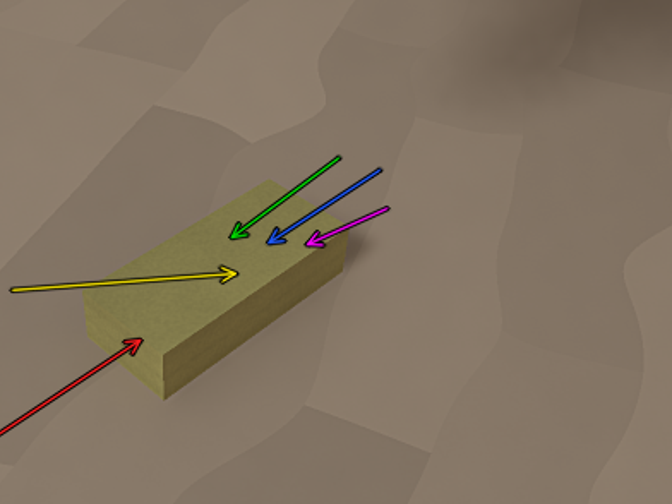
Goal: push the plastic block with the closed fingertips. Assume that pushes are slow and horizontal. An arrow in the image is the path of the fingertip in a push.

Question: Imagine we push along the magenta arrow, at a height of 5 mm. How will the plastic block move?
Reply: It slides along with almost no turn.
